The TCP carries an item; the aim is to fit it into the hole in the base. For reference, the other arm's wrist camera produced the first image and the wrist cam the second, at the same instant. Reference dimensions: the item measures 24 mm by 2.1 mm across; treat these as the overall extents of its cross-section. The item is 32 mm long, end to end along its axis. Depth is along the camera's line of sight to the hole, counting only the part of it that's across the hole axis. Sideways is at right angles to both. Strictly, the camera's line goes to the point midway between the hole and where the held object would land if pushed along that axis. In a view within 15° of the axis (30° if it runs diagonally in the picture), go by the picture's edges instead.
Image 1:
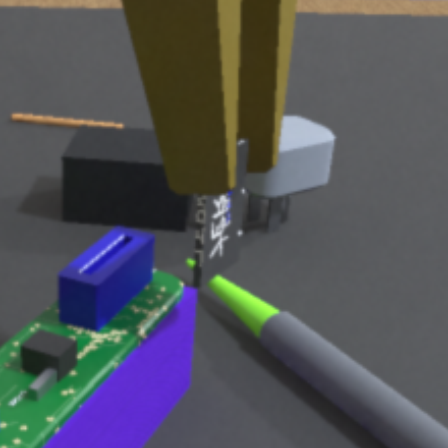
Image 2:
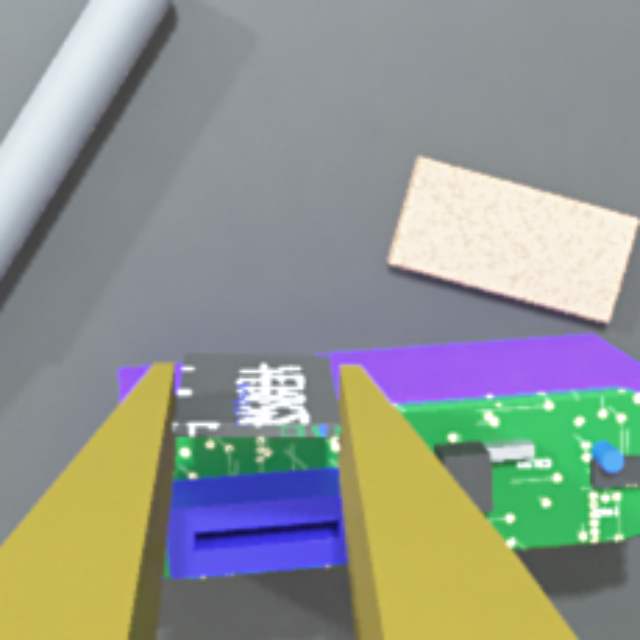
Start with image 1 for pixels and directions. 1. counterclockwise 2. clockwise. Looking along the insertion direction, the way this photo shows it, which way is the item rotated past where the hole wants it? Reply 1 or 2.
2
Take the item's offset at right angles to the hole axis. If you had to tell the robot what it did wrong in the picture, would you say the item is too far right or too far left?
I'd say it's too far right.
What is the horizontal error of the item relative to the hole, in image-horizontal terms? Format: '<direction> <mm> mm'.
right 28.3 mm
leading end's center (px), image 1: (216, 273)
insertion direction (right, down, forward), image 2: [-0.10, -0.05, 0.99]
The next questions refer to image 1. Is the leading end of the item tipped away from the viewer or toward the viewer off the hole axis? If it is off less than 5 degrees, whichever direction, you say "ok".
toward
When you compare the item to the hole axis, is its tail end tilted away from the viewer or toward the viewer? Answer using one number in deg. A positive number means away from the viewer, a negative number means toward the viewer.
8
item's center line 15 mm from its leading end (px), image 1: (220, 216)
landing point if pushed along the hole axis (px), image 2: (256, 357)
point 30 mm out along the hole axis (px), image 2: (294, 614)
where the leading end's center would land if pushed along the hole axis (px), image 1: (216, 279)
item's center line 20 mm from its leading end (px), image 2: (257, 401)
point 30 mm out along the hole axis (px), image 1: (109, 145)
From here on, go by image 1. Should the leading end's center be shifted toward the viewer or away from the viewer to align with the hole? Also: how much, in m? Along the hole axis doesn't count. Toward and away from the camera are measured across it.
0.0116 m away
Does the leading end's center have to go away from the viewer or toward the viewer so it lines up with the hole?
away
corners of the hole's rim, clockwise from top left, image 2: (194, 533), (340, 520), (341, 538), (195, 551)
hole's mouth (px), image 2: (268, 535)
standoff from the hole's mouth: 0.0016 m
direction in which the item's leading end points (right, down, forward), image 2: [0.02, -0.12, 0.99]
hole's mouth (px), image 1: (108, 253)
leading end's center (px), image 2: (257, 359)
